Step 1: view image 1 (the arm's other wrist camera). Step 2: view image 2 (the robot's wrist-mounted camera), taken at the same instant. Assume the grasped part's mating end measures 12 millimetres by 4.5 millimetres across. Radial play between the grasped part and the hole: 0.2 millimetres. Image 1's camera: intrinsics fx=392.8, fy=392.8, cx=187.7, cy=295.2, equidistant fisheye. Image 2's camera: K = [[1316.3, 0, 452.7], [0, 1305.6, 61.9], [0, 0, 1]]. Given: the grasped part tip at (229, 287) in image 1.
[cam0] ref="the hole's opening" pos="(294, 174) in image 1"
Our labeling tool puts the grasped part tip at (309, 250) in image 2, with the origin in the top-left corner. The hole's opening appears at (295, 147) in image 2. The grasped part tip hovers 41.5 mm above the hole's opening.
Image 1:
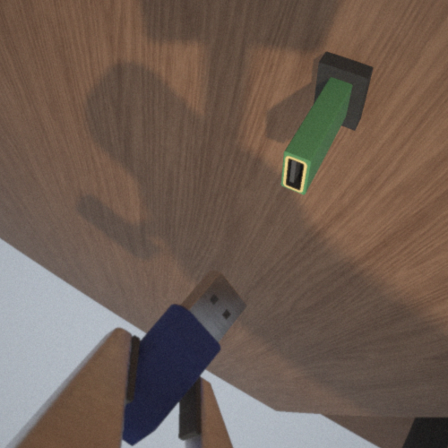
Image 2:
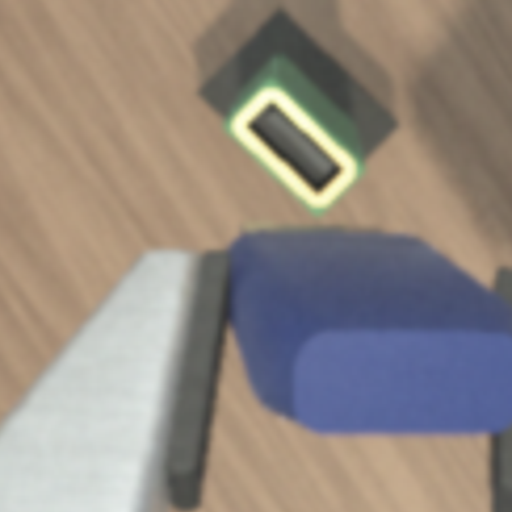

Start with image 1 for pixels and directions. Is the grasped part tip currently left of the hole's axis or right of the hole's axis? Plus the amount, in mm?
0 mm
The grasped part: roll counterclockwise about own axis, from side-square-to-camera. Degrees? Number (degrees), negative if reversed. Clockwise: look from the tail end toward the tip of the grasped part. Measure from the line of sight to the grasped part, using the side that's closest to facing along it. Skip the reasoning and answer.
-33
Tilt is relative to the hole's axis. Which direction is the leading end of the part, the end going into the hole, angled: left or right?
right
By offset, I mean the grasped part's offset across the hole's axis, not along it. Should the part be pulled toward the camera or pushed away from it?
pushed
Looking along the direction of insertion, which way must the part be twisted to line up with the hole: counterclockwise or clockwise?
clockwise
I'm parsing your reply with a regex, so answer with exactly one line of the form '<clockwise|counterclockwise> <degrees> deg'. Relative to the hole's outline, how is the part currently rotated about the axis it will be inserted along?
counterclockwise 41 deg
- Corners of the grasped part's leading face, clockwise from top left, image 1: (209, 269), (220, 271), (248, 305), (236, 303)
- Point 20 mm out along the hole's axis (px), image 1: (265, 225)
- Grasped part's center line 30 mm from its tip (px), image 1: (147, 386)
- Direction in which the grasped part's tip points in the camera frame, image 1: [0.62, -0.73, 0.27]
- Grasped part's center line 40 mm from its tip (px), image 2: (402, 370)
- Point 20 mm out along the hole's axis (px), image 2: (292, 175)
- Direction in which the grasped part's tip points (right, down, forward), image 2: [-0.23, -0.02, 0.97]
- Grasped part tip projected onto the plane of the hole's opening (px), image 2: (309, 173)
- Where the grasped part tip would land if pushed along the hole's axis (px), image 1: (298, 168)
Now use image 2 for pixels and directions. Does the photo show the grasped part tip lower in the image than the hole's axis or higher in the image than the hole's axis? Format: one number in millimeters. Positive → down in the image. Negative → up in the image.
3
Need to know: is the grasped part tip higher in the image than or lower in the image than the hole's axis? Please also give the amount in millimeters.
Lower, 3 mm
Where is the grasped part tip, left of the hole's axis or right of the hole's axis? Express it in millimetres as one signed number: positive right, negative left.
2
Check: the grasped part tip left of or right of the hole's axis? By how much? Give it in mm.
Right, 2 mm
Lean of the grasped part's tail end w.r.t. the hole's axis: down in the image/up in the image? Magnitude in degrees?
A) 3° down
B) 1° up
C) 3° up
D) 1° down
C
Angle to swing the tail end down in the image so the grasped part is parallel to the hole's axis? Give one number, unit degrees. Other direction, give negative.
3
